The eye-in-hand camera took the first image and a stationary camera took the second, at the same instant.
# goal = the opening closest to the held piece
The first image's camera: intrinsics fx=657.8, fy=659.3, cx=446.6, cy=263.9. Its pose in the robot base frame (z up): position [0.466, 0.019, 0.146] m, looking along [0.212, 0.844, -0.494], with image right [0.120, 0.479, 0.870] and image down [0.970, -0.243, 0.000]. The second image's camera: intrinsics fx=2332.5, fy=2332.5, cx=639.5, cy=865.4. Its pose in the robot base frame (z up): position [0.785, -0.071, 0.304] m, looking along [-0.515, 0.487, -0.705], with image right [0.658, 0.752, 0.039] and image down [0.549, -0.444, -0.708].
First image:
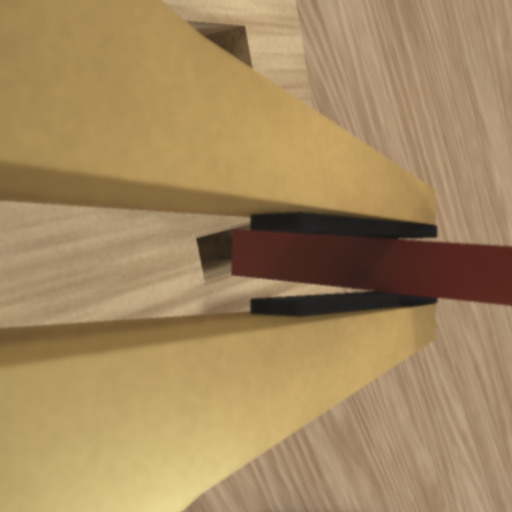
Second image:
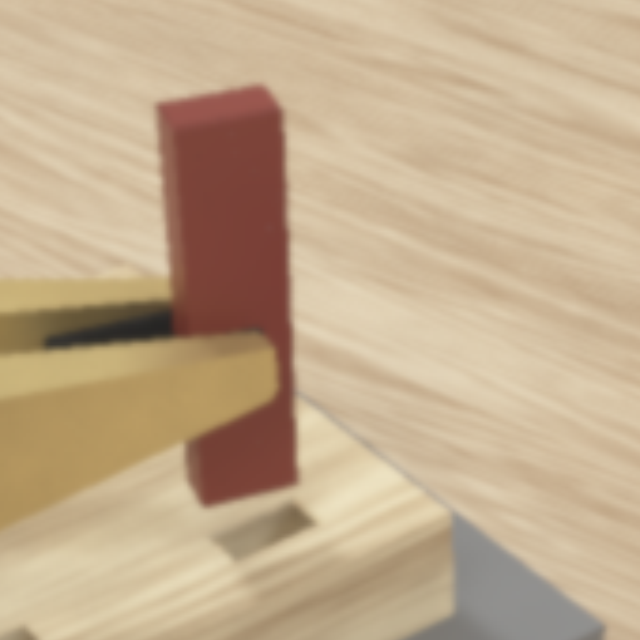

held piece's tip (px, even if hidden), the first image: [266, 252]
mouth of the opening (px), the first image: [238, 249]
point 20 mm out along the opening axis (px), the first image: [314, 248]
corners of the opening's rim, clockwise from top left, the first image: [198, 238], [266, 220], [273, 258], [207, 281]
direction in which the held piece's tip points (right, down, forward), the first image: [-0.87, -0.07, 0.49]
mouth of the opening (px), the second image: [264, 529]
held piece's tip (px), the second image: [243, 485]
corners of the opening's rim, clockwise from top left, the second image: [209, 537], [292, 499], [319, 521], [236, 559]
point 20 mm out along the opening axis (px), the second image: [256, 437]
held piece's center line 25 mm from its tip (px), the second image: [236, 371]
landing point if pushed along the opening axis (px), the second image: [248, 536]
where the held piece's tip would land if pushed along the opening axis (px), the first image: [224, 253]
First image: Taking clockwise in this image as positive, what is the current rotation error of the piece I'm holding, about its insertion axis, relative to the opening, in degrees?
+14°
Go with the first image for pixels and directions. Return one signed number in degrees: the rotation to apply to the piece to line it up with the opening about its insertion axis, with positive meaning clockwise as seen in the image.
-14
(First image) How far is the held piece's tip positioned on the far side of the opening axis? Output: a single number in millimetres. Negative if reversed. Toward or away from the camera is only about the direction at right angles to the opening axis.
-4
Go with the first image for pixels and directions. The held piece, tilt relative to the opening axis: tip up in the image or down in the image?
up
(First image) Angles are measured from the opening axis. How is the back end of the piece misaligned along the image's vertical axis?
Tilted down
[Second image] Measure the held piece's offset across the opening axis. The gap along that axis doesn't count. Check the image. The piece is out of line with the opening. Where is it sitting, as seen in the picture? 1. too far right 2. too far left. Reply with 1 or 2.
2
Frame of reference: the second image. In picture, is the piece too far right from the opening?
No
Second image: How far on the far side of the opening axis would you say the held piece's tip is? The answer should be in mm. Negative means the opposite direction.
-2
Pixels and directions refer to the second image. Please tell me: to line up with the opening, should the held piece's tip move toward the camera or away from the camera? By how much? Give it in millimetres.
away, 2 mm
